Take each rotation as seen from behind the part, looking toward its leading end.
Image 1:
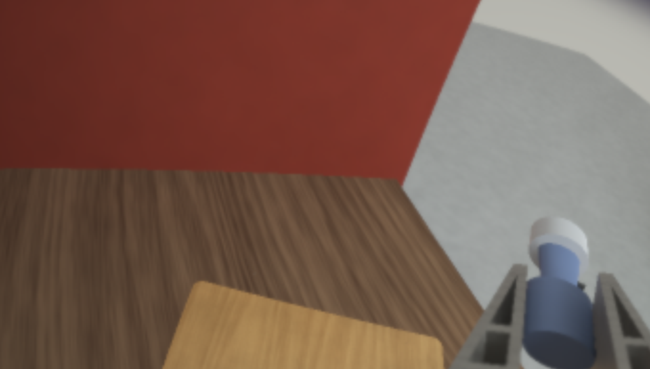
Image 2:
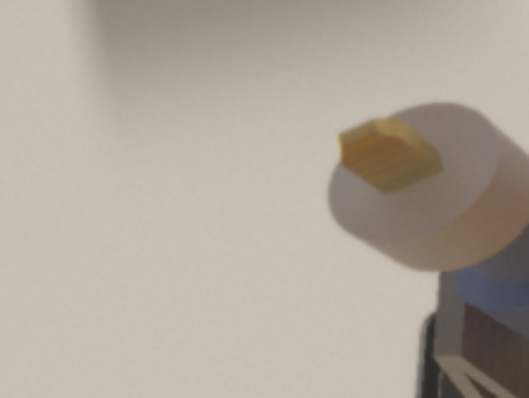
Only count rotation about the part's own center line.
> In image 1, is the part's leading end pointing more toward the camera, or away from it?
Away

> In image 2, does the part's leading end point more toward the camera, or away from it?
Toward

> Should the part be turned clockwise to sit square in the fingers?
No
